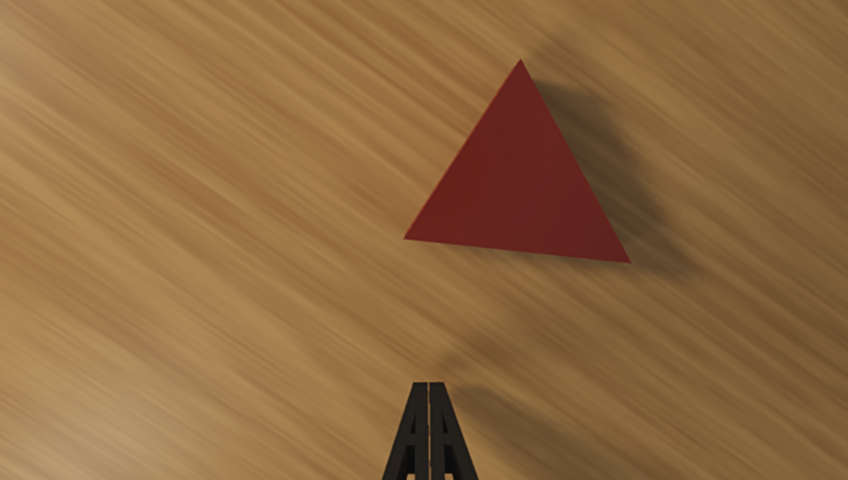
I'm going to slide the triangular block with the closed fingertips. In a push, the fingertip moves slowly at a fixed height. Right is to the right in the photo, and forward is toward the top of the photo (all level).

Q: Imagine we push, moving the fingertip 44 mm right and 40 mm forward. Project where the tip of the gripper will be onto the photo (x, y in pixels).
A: (610, 227)

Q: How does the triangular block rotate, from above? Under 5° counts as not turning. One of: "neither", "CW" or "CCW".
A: CCW

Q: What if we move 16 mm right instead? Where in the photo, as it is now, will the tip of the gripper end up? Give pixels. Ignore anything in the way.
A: (493, 388)
